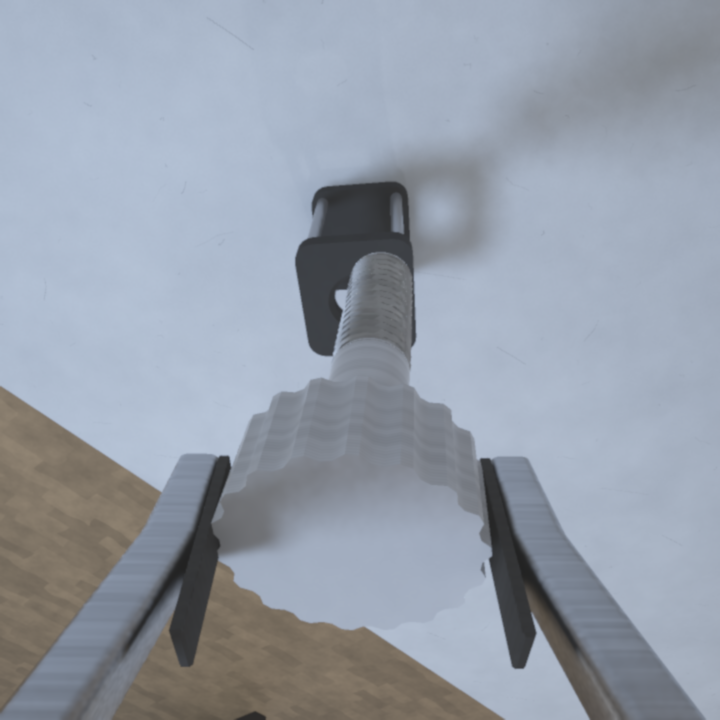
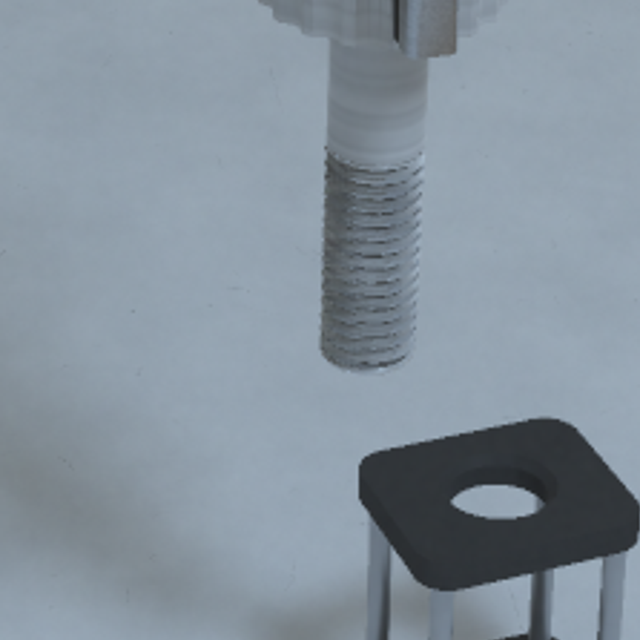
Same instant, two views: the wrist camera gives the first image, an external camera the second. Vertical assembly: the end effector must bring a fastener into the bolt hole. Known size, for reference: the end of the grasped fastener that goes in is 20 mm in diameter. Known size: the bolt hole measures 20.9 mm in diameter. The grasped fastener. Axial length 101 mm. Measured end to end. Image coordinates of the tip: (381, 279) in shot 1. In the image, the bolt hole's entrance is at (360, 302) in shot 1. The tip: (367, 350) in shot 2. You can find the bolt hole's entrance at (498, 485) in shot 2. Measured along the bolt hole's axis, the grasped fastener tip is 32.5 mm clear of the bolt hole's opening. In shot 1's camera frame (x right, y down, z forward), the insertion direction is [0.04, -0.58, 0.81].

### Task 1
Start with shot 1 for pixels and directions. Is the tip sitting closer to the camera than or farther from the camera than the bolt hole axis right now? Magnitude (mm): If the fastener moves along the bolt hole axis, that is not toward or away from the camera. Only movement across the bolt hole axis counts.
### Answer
27.3 mm closer
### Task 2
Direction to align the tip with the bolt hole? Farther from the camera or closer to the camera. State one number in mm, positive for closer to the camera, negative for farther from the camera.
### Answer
-27.3
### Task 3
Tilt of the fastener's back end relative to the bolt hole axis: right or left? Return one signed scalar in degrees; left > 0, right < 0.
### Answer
3
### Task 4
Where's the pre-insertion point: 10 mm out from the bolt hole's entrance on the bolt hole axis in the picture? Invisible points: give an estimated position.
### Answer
(359, 315)
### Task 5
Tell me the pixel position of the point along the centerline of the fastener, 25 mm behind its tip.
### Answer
(376, 321)
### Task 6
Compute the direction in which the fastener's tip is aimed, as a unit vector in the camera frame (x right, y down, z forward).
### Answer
[0.08, -0.58, 0.81]
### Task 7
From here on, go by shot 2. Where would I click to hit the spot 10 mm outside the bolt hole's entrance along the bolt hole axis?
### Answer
(500, 444)
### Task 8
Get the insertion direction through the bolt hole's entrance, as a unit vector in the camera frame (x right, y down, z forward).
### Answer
[-0.06, 0.89, 0.46]
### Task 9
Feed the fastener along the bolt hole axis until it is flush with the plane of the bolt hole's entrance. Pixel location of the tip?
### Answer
(364, 484)
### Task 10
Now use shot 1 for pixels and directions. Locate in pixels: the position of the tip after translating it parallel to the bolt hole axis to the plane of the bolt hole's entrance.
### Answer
(382, 237)
